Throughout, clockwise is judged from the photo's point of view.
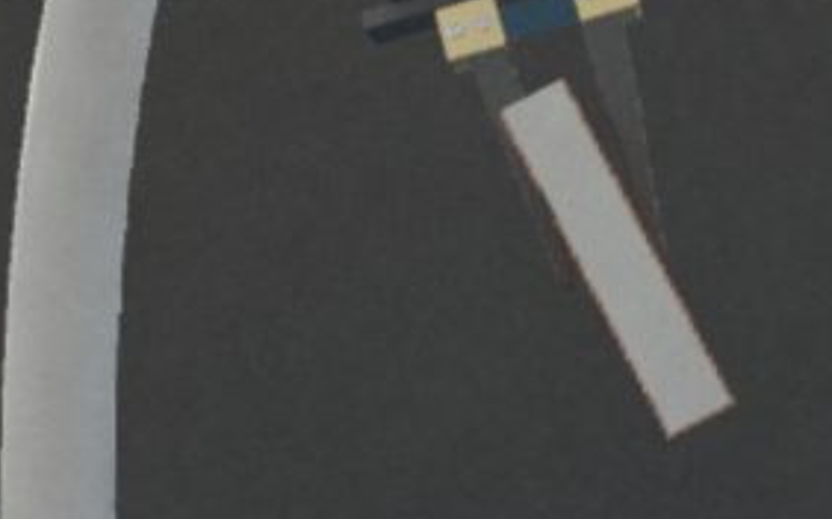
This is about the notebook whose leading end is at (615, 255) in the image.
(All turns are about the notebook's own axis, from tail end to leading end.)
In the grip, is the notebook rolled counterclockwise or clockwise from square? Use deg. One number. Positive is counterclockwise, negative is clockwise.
+11
